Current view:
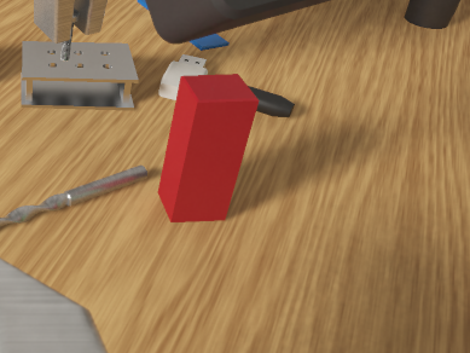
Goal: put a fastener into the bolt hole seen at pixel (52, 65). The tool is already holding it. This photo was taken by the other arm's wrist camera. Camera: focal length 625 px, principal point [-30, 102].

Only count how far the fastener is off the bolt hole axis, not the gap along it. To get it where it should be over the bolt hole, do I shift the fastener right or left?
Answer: left
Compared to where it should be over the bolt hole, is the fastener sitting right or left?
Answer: right
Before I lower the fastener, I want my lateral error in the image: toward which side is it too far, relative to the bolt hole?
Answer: The right.
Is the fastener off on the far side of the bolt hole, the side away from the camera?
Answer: No
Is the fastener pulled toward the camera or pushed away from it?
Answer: pulled
